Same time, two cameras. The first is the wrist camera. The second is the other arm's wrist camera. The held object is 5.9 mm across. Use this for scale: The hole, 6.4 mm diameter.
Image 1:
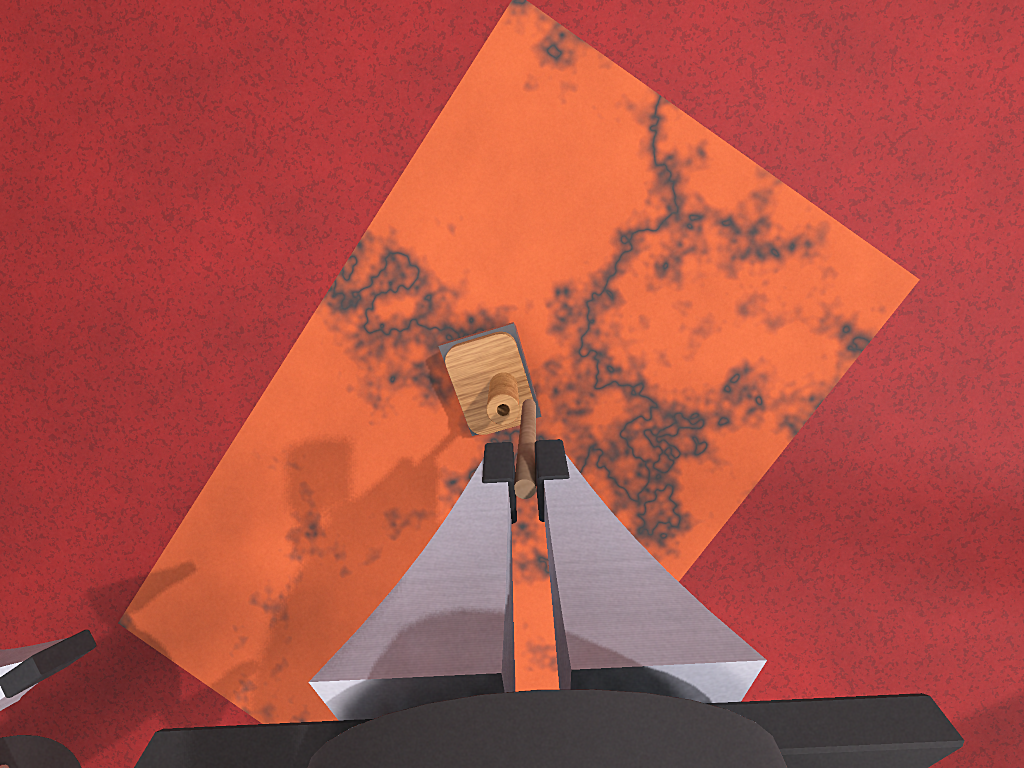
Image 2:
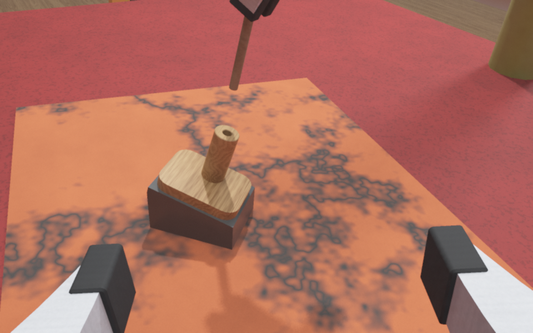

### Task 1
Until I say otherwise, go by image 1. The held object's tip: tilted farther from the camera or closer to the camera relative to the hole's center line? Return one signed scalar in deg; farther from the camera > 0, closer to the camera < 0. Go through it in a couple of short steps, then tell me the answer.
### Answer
If it were straight, the held object would be seen about 22° from end-on
It's seen about 19° from end-on
Its tail end leans 22 - 19 = 3° closer to the camera, so its tip points farther from the camera
=> +3
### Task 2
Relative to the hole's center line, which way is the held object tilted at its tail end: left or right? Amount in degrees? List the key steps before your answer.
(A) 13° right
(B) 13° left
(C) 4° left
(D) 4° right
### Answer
Tip at [529, 405]
50 mm back along its center line: [526, 457]
If it were straight, that would be at [538, 464]
The difference has a component of 11.3 px left
At about 3.19 px/mm, that's 11.3 / 3.19 = 3.5 mm
Its tail end leans asin(3.5 / 50) = 4° that way, so its tip points right
=> C
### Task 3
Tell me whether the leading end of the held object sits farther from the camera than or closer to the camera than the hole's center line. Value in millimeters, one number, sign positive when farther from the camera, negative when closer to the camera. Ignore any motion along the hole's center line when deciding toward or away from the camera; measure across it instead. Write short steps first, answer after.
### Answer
Image 1: tip at [529, 405], hole at [503, 410]
Image 2: tip at [233, 88], hole at [227, 132]
Let g be the gap along the axis, d the offset away from image 1's camera, and s the offset to the right in image 1
s ≈ 12.3 mm
In image 1 it looks -2.4 mm out along the axis: 0.39 g + 0.92 d - 0.08 s = -2.4
In image 2 it looks 28.7 mm out along the axis: 0.82 g - 0.23 d + 0.52 s = 28.7
Solving: g = 23.9 mm, d = -11.7 mm
=> -11.7
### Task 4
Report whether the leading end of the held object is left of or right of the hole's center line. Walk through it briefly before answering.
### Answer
Tip at [529, 405], hole at [503, 410]
Gap along the axis ≈ 23.8 mm
Pushed straight in, it lands at [526, 387]
Its miss has a component of 24.5 px right
Scale that way ≈ 1.99 px/mm
Offset = 24.5 / 1.99 = 12.3 mm
=> Right
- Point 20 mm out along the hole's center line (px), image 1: [502, 427]
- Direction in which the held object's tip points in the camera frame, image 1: [0.05, -0.27, 0.96]
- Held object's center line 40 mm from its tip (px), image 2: [246, 31]
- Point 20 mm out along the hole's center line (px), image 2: [235, 108]
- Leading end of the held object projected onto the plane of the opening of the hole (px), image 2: [223, 117]
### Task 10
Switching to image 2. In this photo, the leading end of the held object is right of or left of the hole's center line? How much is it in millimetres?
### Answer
Left, 5.4 mm
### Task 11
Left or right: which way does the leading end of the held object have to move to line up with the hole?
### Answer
Right
